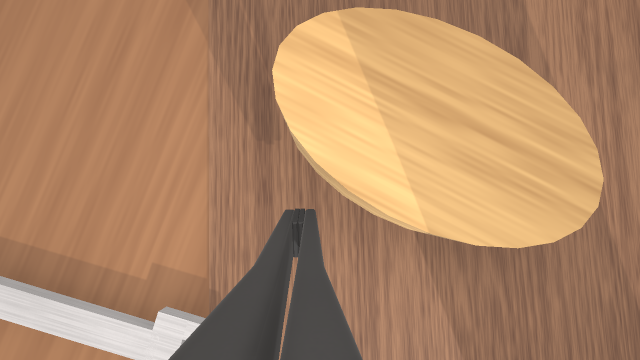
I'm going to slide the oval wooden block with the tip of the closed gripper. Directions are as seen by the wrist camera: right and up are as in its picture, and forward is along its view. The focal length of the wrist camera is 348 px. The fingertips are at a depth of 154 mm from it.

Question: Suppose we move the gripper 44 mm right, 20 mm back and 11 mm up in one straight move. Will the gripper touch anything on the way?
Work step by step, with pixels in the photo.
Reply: Path of the gripper's tip: (300, 224) to (412, 202)
Height above the table: 26 mm to 47 mm
After 22 mm, a finger hits the oval wooden block at (362, 199).
Answer: Yes
